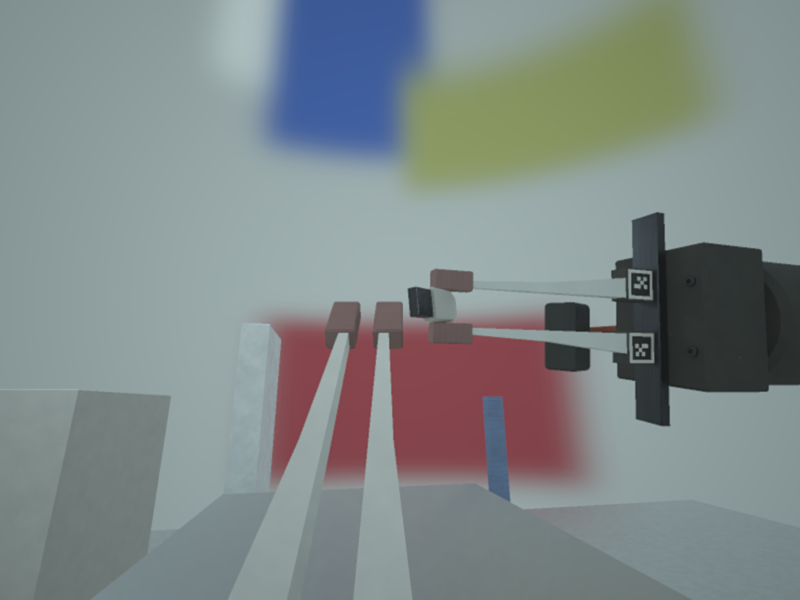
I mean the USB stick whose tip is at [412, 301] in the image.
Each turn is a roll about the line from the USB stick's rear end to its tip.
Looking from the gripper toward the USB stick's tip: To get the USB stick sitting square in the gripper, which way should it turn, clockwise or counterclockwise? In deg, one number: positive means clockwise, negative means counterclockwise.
-8
